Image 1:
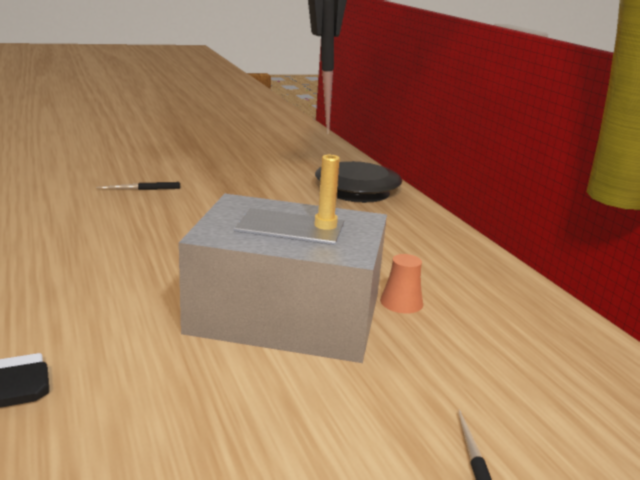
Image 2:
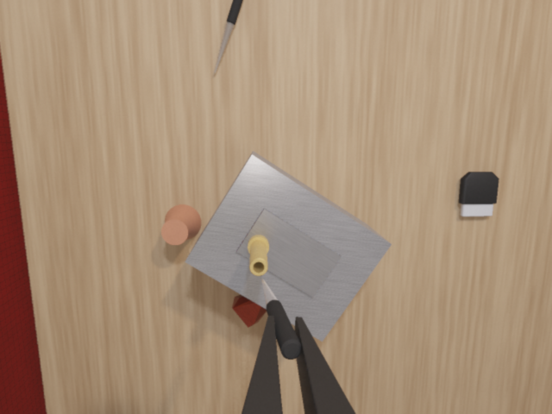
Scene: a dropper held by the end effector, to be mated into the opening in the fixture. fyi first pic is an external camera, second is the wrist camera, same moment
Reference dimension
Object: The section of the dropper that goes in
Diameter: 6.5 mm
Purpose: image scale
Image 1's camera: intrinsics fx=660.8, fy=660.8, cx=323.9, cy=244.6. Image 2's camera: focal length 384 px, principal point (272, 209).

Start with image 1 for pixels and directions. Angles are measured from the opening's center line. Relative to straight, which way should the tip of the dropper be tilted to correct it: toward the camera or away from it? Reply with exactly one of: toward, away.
toward
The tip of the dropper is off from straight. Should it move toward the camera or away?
toward
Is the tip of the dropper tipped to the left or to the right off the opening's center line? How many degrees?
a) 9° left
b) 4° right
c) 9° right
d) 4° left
b
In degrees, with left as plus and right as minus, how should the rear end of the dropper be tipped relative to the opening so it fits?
-4°
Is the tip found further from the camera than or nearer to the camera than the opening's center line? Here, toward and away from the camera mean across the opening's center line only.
Further
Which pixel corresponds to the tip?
(327, 133)
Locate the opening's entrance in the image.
(330, 157)
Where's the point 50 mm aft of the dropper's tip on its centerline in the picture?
(327, 55)
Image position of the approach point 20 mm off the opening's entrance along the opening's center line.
(333, 127)
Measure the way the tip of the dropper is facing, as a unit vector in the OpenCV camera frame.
[0.01, 0.86, 0.51]
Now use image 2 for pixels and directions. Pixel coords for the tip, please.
(262, 280)
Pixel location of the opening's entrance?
(258, 267)
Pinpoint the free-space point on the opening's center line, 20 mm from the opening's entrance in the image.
(258, 279)
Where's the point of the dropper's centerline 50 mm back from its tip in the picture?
(276, 314)
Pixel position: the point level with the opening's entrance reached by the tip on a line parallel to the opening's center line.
(262, 271)
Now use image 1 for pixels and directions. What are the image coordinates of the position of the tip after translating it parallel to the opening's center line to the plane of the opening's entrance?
(326, 156)
